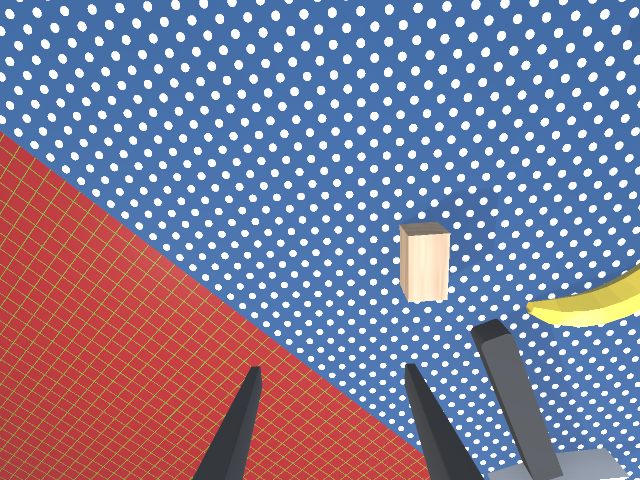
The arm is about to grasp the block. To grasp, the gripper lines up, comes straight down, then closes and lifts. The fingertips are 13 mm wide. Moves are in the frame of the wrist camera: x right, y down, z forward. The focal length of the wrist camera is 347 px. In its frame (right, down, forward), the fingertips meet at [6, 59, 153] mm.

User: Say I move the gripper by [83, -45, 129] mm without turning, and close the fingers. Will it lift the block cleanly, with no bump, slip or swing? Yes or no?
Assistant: Yes
